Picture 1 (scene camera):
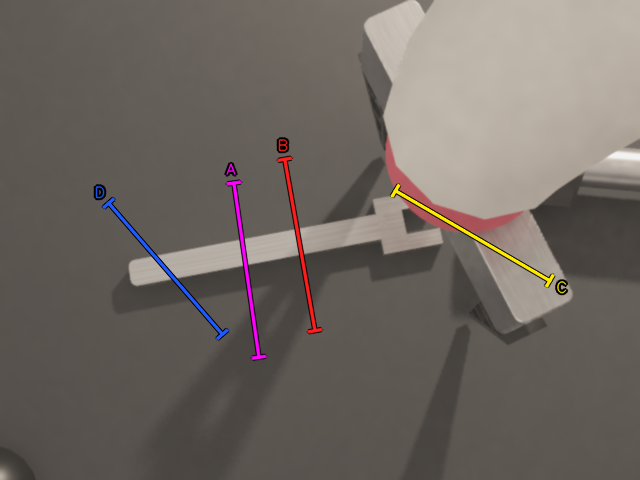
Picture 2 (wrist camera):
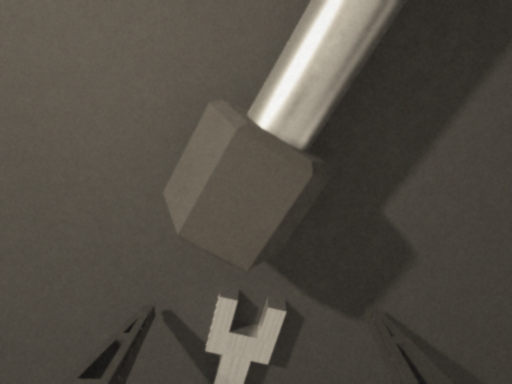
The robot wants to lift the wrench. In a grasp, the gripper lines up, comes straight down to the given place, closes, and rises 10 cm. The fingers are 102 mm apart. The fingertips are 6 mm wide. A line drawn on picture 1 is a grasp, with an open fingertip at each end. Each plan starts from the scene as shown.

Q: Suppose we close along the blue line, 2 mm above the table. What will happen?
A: It swings in the fingers, since they grip too far from its center of mass.

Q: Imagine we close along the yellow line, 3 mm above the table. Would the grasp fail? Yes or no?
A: Yes
